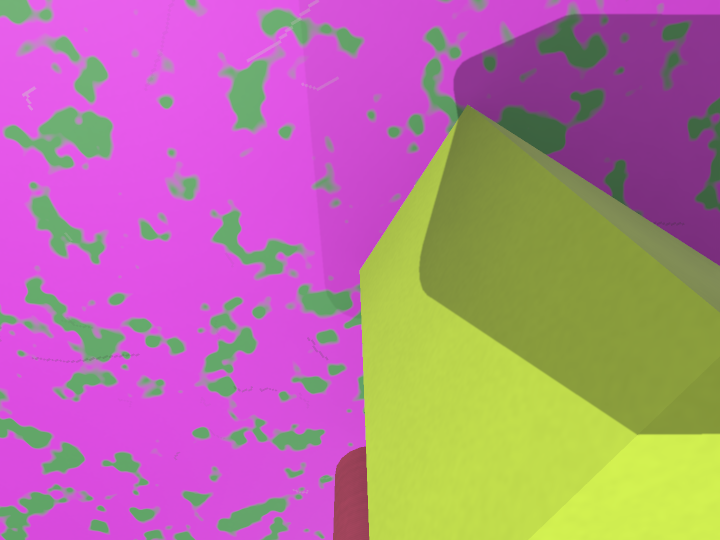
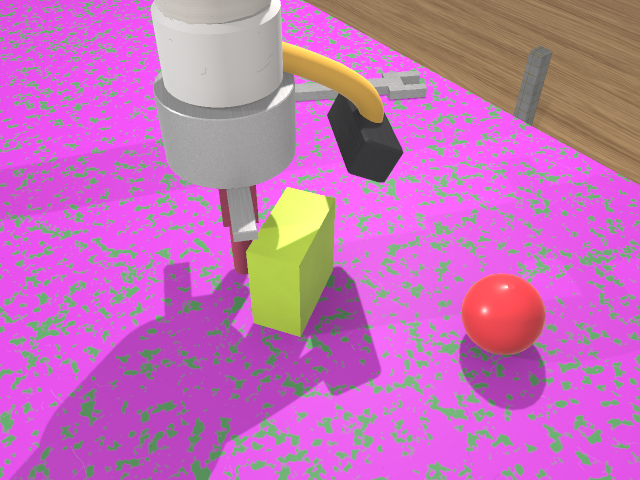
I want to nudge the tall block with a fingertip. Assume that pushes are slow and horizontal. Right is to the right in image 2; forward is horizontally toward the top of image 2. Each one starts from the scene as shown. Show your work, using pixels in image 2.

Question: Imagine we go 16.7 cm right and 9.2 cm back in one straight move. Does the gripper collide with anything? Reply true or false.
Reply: Path of the gripper's tip: (243, 259) to (545, 386)
Height above the table: 1.4 cm to 1.4 cm
After 1.2 cm, a finger hits the tall block at (267, 254).
Answer: true

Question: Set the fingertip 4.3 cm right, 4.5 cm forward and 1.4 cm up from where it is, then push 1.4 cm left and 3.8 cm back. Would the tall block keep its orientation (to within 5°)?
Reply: Center of mass: (293, 261)
Path: (312, 197) to (290, 235)
Looking along the push, its line passes 1.2 cm right of the center of mass.
Pushing on the right turns it counterclockwise.
Answer: No.

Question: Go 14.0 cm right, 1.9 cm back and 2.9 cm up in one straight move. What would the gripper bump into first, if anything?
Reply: Path of the gripper's tip: (243, 259) to (478, 249)
Height above the table: 1.4 cm to 4.2 cm
After 1.3 cm, a finger hits the tall block at (269, 216).
Answer: The tall block

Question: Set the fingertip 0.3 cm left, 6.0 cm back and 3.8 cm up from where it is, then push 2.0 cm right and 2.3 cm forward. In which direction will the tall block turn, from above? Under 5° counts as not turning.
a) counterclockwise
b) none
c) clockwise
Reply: Center of mass: (293, 261)
Path: (221, 290) to (262, 259)
Looking along the push, its line passes 0.1 cm right of the center of mass.
That leaves almost no lever to turn it.
Answer: b

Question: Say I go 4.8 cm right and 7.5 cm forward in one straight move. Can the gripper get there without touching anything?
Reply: Path of the gripper's tip: (243, 259) to (320, 185)
Height above the table: 1.4 cm to 1.4 cm
Nothing is in the way.
Answer: Yes.
